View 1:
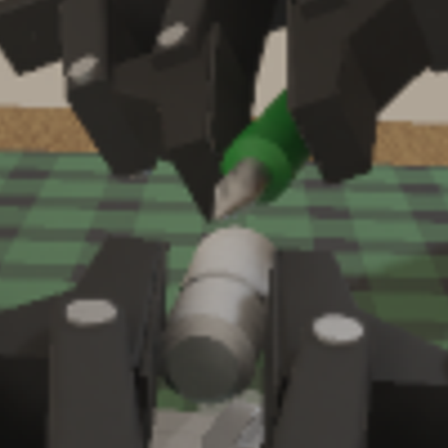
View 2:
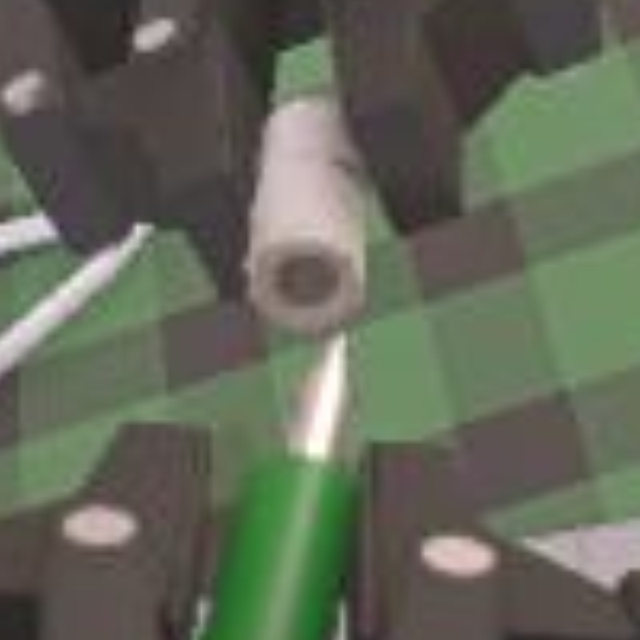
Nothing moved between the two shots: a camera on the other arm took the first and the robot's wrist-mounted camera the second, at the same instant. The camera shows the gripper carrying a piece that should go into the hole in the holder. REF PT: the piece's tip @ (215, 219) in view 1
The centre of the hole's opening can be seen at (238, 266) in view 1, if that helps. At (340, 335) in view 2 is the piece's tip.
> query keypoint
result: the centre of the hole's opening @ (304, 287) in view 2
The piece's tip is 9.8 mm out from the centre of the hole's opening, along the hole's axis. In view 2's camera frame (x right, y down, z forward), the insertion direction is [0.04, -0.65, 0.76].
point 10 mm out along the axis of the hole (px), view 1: (250, 232)
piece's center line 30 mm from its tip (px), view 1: (279, 143)
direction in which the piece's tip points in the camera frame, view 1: [-0.27, 0.34, -0.90]
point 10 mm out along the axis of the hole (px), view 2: (298, 361)
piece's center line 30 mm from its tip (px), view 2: (273, 616)
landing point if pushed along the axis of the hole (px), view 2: (344, 263)
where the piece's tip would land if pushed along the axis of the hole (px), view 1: (201, 251)
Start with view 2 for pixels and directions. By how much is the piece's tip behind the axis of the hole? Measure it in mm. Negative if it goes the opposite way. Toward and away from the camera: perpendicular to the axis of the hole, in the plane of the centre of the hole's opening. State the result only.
-3.1
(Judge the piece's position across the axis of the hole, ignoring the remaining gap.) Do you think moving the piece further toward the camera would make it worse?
Yes
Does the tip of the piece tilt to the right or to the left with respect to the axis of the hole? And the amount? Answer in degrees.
right, 7 degrees
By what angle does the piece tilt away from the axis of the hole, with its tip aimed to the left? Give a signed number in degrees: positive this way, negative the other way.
-7
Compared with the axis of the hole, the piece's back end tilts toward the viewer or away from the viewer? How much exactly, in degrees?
away, 4 degrees
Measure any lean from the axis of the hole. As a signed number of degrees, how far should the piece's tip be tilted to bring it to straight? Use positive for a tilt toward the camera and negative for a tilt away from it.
-4°
